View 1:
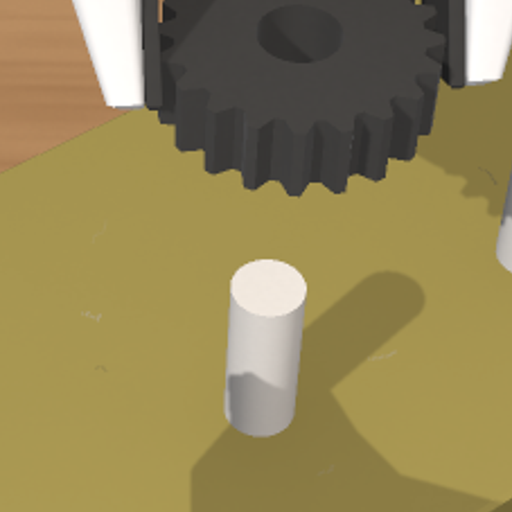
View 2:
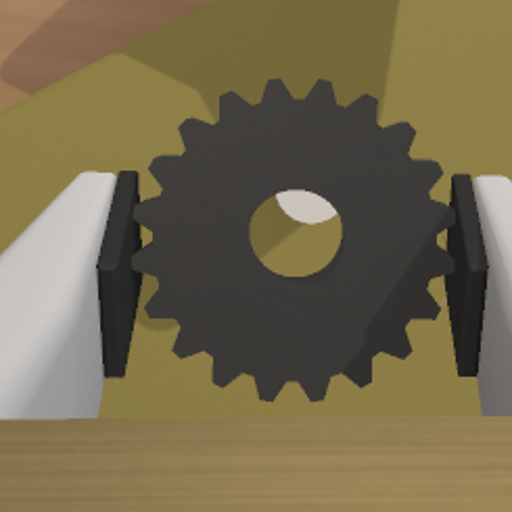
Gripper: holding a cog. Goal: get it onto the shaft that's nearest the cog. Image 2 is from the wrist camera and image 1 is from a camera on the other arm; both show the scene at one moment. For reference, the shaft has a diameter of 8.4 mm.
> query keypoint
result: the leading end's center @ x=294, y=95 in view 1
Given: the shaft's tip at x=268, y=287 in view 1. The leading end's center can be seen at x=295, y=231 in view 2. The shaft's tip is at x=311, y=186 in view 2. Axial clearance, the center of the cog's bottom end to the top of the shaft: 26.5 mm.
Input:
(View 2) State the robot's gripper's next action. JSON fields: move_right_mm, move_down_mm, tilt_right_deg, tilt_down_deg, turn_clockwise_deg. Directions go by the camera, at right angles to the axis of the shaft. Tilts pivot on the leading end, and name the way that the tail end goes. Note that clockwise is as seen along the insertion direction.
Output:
{"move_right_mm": 1.8, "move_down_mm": -2.7, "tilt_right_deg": 0, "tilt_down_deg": 0, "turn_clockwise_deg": 0}
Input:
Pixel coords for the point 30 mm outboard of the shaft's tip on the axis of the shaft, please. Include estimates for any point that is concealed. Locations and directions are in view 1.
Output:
x=283, y=89
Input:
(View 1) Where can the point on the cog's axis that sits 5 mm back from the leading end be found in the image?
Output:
x=297, y=59
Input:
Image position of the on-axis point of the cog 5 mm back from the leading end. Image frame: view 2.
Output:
x=295, y=235
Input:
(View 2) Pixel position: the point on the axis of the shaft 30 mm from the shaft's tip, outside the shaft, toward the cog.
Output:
x=315, y=204
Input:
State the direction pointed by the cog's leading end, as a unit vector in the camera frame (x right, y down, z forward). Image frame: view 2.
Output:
[-0.09, 0.05, 0.99]
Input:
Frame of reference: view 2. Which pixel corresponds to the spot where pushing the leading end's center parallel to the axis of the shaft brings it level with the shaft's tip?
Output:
x=296, y=210
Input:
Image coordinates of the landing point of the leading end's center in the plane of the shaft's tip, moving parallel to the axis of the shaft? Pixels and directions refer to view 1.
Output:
x=280, y=268
